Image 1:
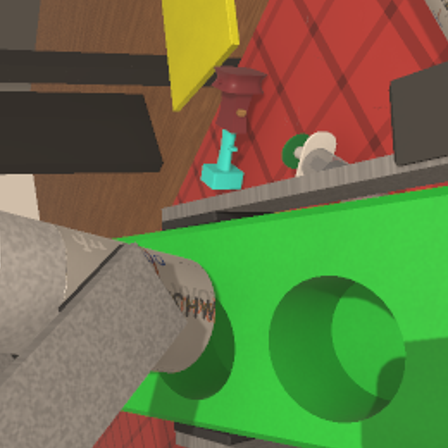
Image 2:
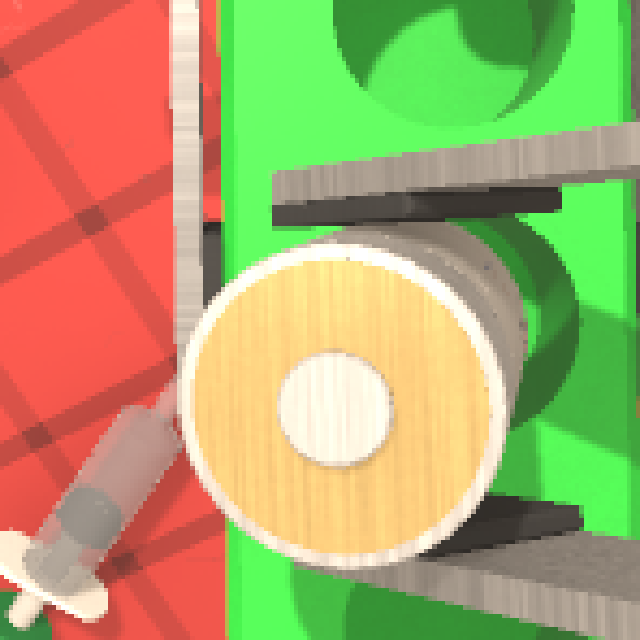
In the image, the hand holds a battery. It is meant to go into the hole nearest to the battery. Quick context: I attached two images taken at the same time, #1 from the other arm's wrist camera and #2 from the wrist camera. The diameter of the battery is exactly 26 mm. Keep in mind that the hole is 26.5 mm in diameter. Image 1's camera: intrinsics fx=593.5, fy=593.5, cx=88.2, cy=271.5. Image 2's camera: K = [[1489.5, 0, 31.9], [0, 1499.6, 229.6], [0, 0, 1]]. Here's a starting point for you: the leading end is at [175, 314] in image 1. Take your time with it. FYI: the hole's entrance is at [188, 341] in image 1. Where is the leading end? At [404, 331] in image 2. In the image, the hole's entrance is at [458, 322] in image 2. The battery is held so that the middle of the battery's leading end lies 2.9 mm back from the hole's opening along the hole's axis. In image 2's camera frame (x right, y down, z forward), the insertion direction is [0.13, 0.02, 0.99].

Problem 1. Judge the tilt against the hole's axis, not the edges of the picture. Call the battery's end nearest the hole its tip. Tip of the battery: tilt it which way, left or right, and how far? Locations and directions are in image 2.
12° to the left
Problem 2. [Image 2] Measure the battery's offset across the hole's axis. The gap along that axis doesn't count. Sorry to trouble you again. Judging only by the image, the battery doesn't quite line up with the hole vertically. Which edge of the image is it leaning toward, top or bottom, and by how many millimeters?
Bottom, 1 mm
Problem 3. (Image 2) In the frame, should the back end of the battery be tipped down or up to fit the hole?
up
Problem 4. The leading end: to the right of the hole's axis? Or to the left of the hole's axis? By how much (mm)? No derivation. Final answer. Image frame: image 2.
Left, 6 mm
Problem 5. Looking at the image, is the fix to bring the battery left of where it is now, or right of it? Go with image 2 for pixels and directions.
The fix is to bring it right.
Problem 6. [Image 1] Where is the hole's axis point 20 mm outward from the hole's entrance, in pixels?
[121, 351]
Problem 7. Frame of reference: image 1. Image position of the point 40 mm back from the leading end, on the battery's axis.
[16, 285]
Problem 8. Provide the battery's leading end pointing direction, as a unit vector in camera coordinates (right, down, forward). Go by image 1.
[0.83, 0.18, 0.52]
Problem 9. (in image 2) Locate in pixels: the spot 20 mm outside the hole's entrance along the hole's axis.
[488, 330]
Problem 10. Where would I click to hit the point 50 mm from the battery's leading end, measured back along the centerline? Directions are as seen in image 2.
[335, 407]
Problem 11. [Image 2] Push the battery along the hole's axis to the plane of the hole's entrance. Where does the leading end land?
[401, 330]
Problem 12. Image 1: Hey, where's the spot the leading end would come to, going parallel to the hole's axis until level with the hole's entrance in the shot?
[184, 314]
